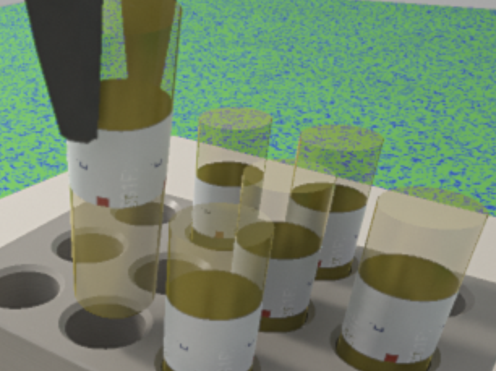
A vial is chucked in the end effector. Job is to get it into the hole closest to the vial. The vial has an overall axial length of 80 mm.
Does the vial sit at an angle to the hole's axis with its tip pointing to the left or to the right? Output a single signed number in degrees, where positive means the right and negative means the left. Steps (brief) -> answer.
Tip at [114, 291]
50 mm back along its center line: [118, 144]
If it were straight, that would be at [110, 127]
The difference has a component of 6.4 px to the right
At about 3.92 px/mm, that's 6.4 / 3.92 = 1.6 mm
Its upper end leans asin(1.6 / 50) = 2° that way, so its tip points to the left
Final answer: -2
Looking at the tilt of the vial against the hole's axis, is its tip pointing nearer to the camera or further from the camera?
further
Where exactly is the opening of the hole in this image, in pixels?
[105, 320]
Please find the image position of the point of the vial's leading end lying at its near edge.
[115, 317]
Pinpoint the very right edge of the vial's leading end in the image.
[151, 291]
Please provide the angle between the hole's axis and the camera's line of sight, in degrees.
55
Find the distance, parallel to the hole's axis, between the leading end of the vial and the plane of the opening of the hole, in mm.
10.8 mm
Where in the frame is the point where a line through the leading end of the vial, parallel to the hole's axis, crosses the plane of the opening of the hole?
[115, 320]
